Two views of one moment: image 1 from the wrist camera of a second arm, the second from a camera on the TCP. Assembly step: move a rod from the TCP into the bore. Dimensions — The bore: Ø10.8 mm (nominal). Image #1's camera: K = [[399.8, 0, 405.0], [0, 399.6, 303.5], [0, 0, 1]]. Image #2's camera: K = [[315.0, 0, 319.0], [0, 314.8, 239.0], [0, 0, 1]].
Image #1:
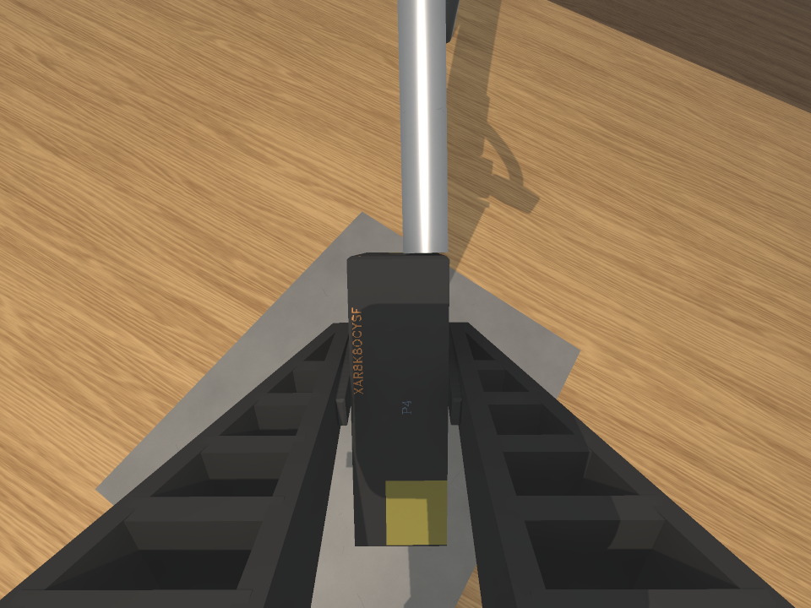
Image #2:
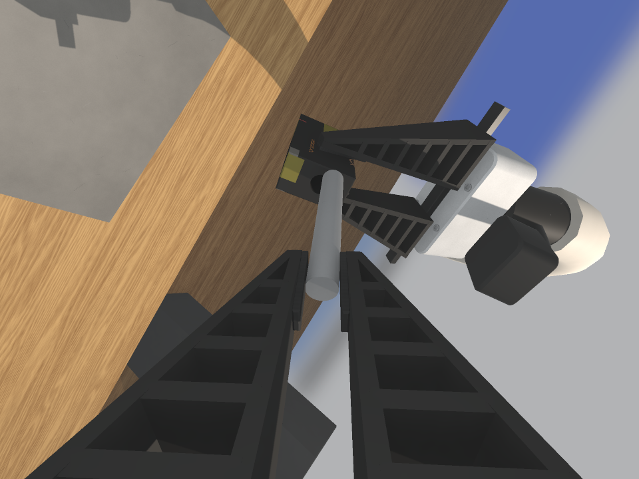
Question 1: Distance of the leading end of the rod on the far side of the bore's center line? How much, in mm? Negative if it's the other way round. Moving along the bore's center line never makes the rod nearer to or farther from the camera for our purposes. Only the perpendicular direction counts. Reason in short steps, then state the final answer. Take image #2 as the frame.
Image #2: tip at (332, 179), bore at (320, 184)
Image #1: tip at (425, 253), bore at (403, 254)
Let g be the gap along the axis, d the offset away from image #2's camera, and s the offset to the right in image #2
s ≈ 5.9 mm
In image #2 it looks -3.0 mm out along the axis: 0.45 g + 0.89 d - 0.04 s = -3.0
In image #1 it looks 0.2 mm out along the axis: 1.0 g - 0.01 d - 0.03 s = 0.2
Solving: g = 0.3 mm, d = -3.3 mm
So: -3.3

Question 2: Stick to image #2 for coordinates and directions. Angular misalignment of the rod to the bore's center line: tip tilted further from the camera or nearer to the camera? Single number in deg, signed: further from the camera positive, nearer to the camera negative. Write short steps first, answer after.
Tip at (332, 179)
50 mm back along its center line: (326, 239)
If it were straight, that would be at (331, 239)
The difference has a component of 0.3 px further from the camera
At about 2.18 px/mm, that's 0.3 / 2.18 = 0.1 mm
Its tail end leans asin(0.1 / 50) = 0° that way
So: 0

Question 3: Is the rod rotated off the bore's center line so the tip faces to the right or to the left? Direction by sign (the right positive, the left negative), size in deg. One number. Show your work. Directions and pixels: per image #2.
Tip at (332, 179)
50 mm back along its center line: (326, 239)
If it were straight, that would be at (331, 239)
The difference has a component of 5.2 px to the left
At about 2.72 px/mm, that's 5.2 / 2.72 = 1.9 mm
Its tail end leans asin(1.9 / 50) = 2° that way, so its tip points to the right
So: 2

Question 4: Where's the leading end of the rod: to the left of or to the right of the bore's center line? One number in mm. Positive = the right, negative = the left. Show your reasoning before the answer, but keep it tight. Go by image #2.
Tip at (332, 179), bore at (320, 184)
Gap along the axis ≈ 0.3 mm
Pushed straight in, it lands at (332, 179)
Its miss has a component of 11.8 px to the right
Scale that way ≈ 2.0 px/mm
Offset = 11.8 / 2.0 = 5.9 mm
So: 5.9

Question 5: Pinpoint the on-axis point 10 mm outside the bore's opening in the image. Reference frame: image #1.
(403, 211)

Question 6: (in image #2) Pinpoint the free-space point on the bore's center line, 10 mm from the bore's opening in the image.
(320, 194)

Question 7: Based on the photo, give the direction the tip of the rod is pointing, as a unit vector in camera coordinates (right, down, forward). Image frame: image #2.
[0.08, -0.60, 0.80]

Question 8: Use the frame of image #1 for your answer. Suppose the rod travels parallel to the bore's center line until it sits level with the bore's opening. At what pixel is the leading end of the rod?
(425, 254)
